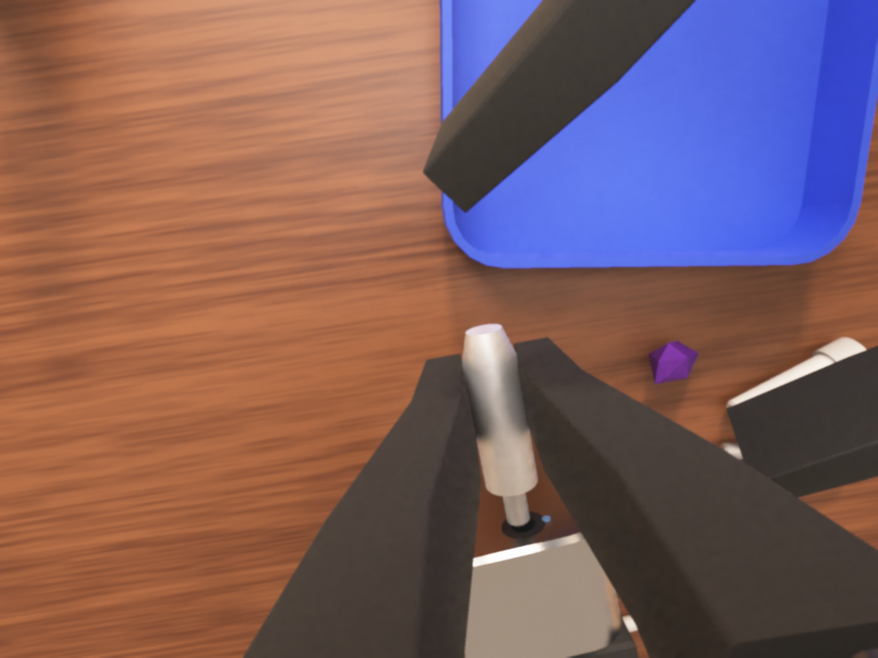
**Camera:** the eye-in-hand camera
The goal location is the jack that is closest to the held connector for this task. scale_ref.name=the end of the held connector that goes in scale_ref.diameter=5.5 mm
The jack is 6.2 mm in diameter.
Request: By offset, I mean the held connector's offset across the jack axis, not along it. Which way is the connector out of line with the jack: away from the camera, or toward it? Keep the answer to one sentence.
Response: It is out of line toward the camera.

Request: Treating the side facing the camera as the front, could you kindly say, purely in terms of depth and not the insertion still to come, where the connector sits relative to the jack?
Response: In front of it

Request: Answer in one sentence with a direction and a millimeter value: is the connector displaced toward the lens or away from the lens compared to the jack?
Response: It is displaced 2.3 mm toward the lens.

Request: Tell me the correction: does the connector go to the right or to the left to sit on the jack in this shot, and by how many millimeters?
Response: To the right, 0.9 millimeters

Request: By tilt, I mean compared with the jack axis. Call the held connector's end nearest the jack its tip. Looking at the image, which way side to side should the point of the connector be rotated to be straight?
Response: Right
